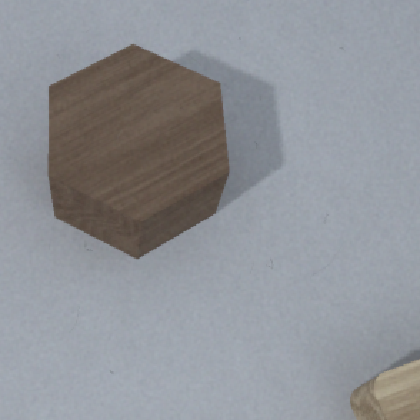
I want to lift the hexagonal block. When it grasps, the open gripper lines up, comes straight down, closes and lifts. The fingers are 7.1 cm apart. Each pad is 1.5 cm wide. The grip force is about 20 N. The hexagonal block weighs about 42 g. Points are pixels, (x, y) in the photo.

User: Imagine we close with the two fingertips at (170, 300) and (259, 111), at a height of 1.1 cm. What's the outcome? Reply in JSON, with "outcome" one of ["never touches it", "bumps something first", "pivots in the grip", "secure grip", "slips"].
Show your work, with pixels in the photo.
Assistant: Way in: clear.
The fingers overlap it by 1.9 cm from their tips.
They meet a corner or a slope.
That's too steep for friction to hold.
Answer: {"outcome": "slips"}
